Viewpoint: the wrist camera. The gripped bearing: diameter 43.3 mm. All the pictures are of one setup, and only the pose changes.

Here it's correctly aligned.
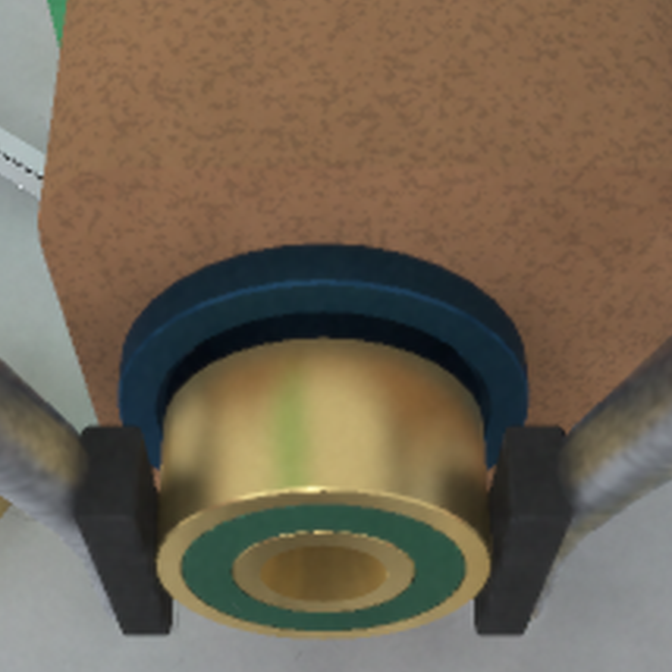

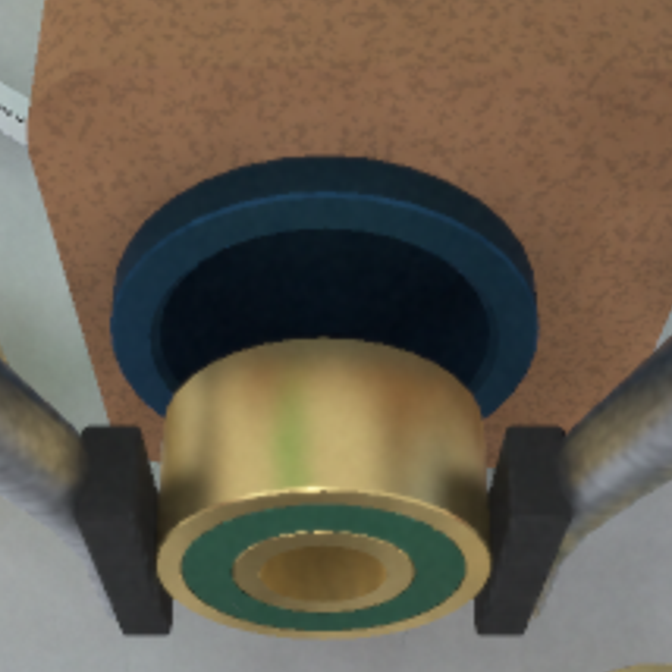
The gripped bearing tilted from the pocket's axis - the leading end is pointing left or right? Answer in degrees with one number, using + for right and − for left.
0

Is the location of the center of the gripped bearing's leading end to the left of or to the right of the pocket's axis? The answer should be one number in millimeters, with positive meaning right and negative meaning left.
-0.2

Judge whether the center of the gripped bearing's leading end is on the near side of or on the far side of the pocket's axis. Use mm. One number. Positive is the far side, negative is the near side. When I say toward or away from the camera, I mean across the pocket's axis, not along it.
8.5

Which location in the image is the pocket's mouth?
[324, 354]

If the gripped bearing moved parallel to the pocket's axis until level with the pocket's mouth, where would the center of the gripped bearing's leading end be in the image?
[323, 392]

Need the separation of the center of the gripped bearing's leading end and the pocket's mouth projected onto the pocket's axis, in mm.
7.6 mm

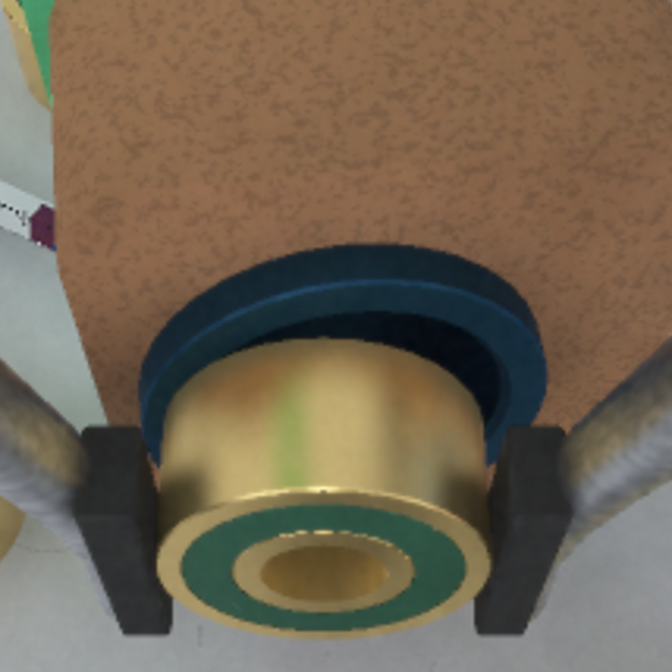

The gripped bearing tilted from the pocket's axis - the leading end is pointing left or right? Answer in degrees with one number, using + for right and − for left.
7

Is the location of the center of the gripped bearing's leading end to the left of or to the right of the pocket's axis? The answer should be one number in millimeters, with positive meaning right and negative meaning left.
-3.4

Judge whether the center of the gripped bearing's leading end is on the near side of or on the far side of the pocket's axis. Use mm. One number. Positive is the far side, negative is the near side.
-0.7

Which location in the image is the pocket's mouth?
[345, 421]

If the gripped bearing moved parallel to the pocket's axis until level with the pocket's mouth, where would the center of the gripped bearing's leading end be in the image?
[321, 422]

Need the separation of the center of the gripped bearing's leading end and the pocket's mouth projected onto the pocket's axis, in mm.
2.7 mm

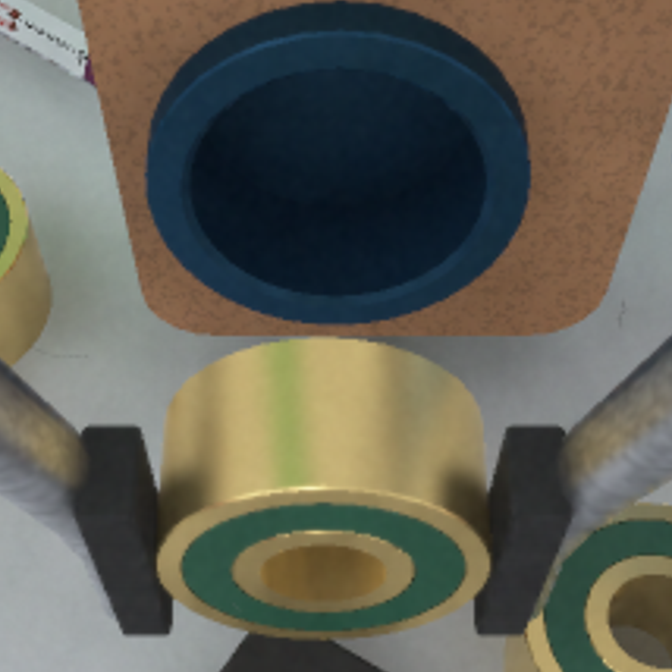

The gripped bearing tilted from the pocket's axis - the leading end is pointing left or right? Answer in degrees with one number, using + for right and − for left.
0

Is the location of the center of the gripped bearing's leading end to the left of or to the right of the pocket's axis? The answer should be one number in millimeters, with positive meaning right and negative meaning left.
-2.2

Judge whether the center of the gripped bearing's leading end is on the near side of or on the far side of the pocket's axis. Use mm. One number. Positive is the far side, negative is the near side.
4.5

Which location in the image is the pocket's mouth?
[337, 202]

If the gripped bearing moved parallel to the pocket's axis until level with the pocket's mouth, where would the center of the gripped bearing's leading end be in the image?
[323, 225]

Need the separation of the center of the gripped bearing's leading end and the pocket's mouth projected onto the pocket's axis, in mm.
38.0 mm

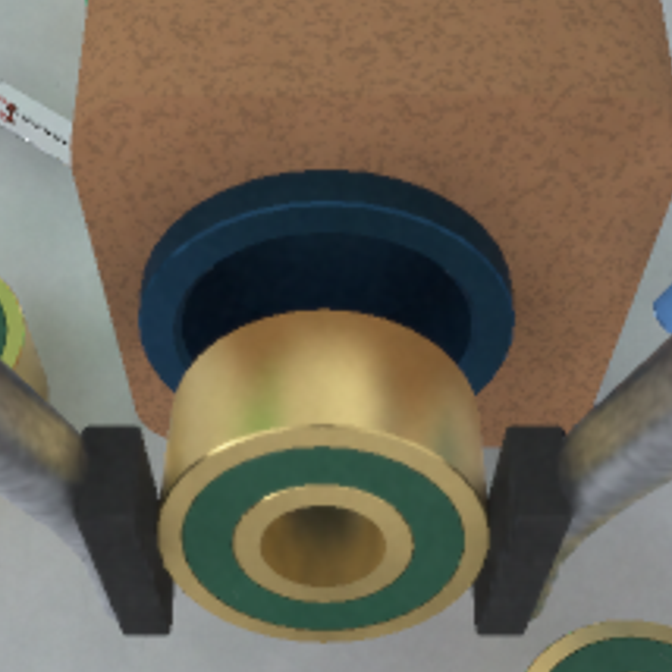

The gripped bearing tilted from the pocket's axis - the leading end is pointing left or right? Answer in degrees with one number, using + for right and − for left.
1

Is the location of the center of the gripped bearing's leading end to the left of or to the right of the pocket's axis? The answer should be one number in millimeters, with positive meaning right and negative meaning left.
-0.2

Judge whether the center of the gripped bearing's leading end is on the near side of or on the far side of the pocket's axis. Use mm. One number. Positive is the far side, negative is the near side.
-3.3

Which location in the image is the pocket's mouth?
[326, 342]

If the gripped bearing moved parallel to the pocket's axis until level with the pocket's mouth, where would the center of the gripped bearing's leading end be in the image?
[324, 328]

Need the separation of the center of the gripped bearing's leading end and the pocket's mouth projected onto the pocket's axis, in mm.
18.7 mm
